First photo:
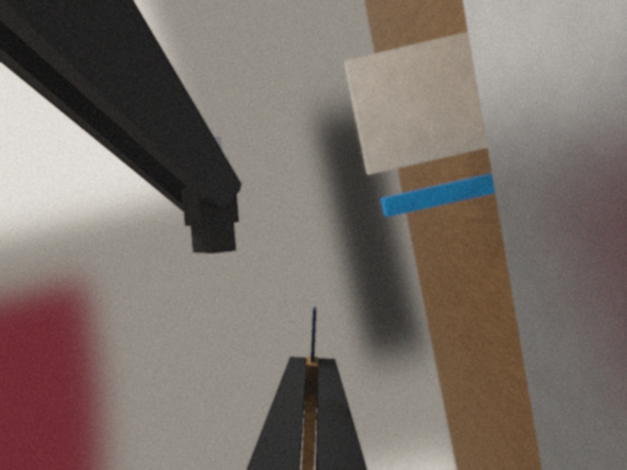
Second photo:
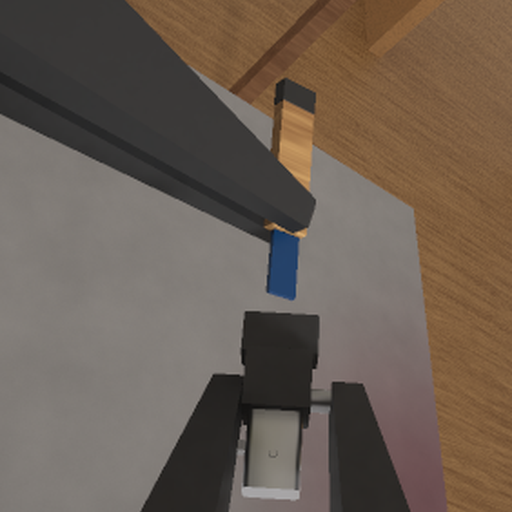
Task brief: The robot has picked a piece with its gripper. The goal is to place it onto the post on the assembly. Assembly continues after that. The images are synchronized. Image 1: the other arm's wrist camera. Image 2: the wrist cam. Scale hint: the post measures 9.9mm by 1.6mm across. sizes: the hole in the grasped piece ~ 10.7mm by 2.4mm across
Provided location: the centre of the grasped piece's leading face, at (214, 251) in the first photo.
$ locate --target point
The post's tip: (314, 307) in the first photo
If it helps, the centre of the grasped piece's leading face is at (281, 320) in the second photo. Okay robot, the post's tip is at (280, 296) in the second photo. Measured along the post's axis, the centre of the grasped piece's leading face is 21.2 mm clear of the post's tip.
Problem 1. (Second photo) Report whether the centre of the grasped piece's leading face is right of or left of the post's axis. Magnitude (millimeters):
Right, 0.8 mm
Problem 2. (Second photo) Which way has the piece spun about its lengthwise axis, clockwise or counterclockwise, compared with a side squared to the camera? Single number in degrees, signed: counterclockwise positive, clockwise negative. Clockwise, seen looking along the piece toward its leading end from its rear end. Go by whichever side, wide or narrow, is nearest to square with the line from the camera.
1
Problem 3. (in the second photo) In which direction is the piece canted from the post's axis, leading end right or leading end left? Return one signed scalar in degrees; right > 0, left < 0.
0
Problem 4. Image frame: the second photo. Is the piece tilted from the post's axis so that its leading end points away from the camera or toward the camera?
Away
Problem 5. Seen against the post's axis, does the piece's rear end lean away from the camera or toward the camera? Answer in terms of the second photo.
Toward
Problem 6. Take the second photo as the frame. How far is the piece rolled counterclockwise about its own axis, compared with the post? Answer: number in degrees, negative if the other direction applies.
37
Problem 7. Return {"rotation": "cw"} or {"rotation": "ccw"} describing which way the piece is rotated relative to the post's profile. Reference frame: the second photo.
{"rotation": "ccw"}
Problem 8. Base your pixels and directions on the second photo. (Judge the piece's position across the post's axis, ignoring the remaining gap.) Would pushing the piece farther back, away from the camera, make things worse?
No
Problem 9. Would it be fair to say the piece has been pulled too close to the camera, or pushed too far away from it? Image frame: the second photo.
pulled
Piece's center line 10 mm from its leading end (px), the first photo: (211, 223)
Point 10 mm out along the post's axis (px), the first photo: (315, 283)
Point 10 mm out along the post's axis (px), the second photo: (278, 329)
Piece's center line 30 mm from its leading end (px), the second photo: (273, 450)
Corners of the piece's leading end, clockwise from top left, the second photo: (244, 310), (320, 314), (317, 331), (245, 327)
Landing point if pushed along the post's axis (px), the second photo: (287, 238)
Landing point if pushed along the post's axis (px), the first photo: (210, 312)
